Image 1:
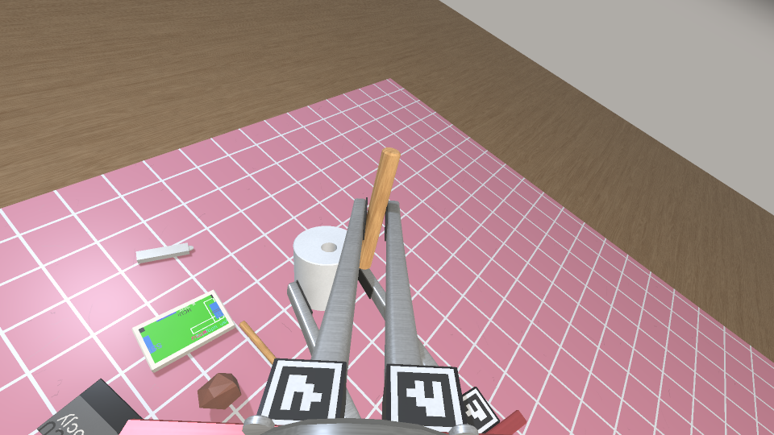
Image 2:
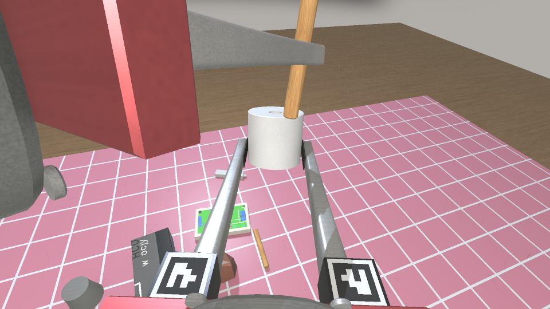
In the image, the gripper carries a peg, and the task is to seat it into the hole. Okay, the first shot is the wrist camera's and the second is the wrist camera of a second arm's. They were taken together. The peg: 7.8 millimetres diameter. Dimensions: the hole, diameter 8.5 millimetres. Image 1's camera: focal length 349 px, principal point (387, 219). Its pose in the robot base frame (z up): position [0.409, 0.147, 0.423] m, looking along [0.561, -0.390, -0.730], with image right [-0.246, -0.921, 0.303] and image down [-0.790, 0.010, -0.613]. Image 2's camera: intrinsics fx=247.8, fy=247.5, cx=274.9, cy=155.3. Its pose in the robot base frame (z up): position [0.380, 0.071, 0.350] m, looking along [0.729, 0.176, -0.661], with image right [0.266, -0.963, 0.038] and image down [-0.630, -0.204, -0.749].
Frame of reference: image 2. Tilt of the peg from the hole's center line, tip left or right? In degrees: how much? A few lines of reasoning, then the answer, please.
Tip at (290, 117)
50 mm back along its center line: (307, 9)
If it were straight, that would be at (296, 9)
The difference has a component of 10.9 px right
At about 2.21 px/mm, that's 10.9 / 2.21 = 4.9 mm
Its tail end leans asin(4.9 / 50) = 6° that way, so its tip points left
Answer: 6° left
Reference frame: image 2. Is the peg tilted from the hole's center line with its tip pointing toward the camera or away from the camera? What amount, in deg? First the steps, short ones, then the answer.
If it were straight, the peg would be seen about 78° from end-on
It's seen about 75° from end-on
Its tail end leans 78 - 75 = 3° toward the camera, so its tip points away from the camera
Answer: 3° away
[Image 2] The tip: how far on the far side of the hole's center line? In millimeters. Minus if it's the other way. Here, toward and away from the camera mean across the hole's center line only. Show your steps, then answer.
Image 2: tip at (290, 117), hole at (275, 112)
Image 1: tip at (362, 265), hole at (329, 247)
Let g be the gap along the axis, d the offset away from image 2's camera, and s the offset to the right in image 2
s ≈ 8.5 mm
In image 2 it looks -2.4 mm out along the axis: 0.98 g + 0.19 d - 0.01 s = -2.4
In image 1 it looks 16.8 mm across the axis (right is positive): -0.42 d + 0.91 s = 16.8
Solving: g = 1.8 mm, d = -21.6 mm
Answer: -21.6
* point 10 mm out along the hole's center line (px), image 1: (329, 231)
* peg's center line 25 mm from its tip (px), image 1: (373, 223)
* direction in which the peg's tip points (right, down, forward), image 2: [-0.13, 0.90, 0.41]
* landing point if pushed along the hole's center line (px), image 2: (290, 120)
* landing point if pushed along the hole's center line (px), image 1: (362, 268)
